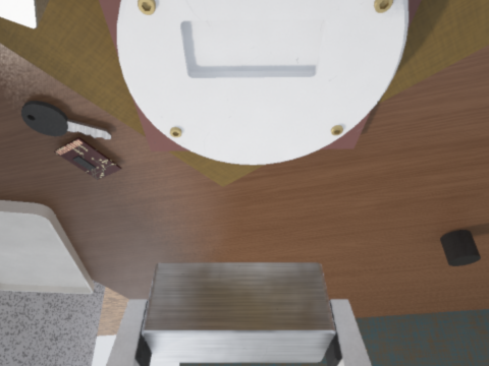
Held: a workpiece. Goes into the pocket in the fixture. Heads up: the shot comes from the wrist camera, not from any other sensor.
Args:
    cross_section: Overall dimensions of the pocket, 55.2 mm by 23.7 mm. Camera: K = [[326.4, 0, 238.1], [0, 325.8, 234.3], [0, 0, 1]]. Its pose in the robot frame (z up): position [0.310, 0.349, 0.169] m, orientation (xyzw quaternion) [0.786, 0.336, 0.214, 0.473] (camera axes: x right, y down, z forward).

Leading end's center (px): x=238, y=281
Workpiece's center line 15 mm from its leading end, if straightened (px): x=239, y=324
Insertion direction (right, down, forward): [-0.02, -0.89, 0.46]
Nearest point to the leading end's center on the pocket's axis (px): x=265, y=247
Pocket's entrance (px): x=253, y=51
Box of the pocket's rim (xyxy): [179, 19, 329, 78]
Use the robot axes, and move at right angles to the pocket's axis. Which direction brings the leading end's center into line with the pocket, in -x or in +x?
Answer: -x
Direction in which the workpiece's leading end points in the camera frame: [0.00, -0.75, 0.66]
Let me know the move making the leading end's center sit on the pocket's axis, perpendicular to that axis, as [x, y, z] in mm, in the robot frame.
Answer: [-15.0, 24.3, 0.0]
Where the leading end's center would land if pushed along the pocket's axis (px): x=235, y=107
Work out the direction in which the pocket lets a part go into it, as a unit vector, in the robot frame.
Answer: [0.00, 0.00, -1.00]
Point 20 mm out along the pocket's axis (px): x=255, y=85
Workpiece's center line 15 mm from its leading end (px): x=238, y=320
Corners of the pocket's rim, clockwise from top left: x=179, y=20, x=329, y=19, x=316, y=76, x=188, y=78
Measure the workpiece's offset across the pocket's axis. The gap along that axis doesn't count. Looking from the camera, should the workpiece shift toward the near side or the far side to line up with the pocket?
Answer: Near side
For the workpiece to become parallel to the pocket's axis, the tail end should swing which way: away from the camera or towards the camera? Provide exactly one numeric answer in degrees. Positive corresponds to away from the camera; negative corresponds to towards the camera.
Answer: 14
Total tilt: 14 degrees
